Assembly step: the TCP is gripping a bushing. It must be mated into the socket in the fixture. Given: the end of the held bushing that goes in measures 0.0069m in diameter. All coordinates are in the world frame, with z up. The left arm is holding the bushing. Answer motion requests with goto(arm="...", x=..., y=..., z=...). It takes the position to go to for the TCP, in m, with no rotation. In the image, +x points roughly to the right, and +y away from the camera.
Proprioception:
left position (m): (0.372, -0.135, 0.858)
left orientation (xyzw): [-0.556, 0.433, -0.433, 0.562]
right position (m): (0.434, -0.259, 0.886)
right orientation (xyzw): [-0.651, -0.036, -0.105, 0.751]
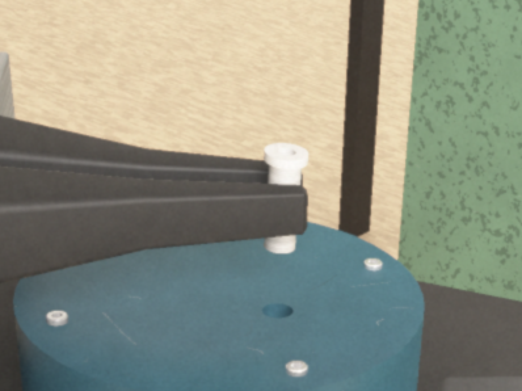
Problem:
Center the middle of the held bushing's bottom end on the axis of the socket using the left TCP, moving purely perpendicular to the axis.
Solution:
goto(arm="left", x=0.372, y=-0.135, z=0.858)

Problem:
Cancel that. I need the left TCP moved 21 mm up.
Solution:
goto(arm="left", x=0.372, y=-0.135, z=0.879)
